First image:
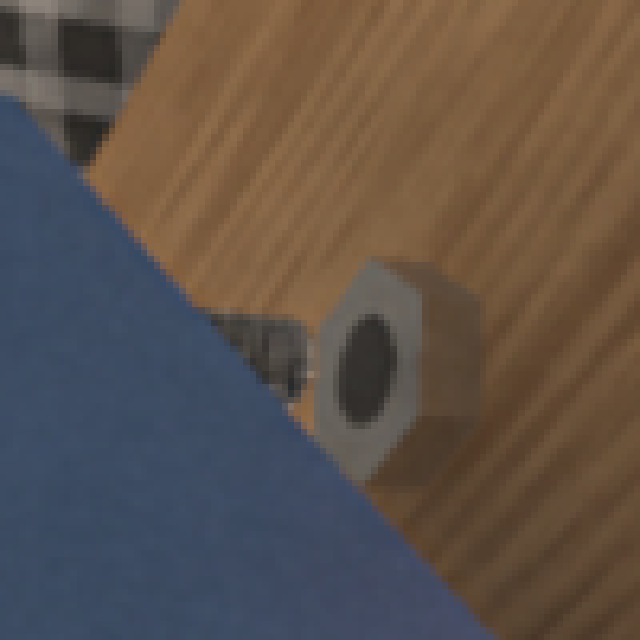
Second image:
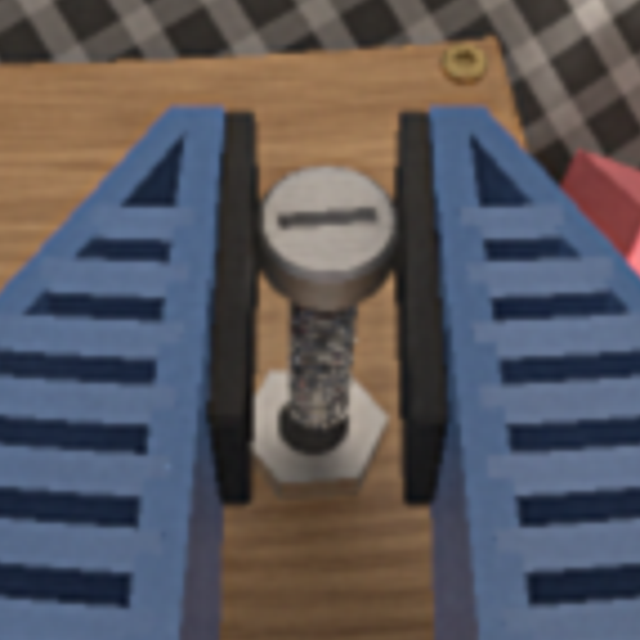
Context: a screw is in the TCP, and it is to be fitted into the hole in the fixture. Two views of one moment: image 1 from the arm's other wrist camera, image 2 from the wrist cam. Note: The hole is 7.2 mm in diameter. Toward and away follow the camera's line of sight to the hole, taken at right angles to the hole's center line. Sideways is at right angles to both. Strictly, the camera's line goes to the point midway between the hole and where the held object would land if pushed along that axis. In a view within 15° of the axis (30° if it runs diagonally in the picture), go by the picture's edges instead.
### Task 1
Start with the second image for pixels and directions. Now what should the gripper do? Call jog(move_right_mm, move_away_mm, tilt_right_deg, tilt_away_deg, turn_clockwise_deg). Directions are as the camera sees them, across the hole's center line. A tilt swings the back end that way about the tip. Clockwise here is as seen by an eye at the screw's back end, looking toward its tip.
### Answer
jog(-0.4, 0.4, 0, 0, 0)

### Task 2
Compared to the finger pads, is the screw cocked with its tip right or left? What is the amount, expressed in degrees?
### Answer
left, 1°
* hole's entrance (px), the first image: x=365, y=370
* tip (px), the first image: x=291, y=365
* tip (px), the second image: x=318, y=402
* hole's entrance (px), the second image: x=313, y=423
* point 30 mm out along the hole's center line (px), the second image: x=320, y=264
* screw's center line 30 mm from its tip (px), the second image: x=327, y=232
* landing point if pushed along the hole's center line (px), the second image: x=316, y=427
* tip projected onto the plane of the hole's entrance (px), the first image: x=369, y=373
